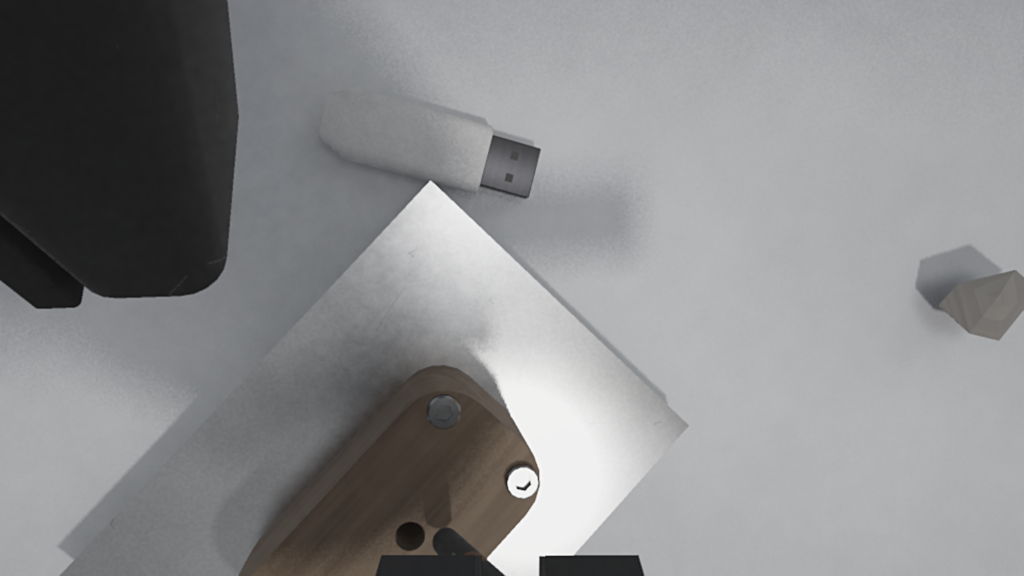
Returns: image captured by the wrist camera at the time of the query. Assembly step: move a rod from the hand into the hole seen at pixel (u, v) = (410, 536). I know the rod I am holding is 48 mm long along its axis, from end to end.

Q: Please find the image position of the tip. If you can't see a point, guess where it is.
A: (445,541)
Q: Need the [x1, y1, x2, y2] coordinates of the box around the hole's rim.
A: [394, 521, 425, 550]
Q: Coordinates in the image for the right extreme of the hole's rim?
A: (425,535)
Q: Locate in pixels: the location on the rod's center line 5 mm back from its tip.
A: (451,547)
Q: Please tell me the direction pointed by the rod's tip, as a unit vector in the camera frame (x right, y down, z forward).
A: [-0.28, 0.15, 0.95]
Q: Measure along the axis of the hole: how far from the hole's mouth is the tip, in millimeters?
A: 6.2 mm
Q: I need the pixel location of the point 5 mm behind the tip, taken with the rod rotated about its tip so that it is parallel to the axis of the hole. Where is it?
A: (447,554)
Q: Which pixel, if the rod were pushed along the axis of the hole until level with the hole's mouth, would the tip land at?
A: (444,527)
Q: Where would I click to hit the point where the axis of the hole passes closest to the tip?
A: (409,550)
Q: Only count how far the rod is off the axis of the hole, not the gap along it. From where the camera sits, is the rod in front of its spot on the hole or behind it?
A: in front
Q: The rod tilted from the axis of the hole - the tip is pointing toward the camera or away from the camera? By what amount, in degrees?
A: Away, 12 deg
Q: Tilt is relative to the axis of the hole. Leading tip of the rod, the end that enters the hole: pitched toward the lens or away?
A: Away
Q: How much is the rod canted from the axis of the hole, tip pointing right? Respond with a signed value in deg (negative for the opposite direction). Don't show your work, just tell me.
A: -9
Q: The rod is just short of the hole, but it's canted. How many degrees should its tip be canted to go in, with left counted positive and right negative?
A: -9°
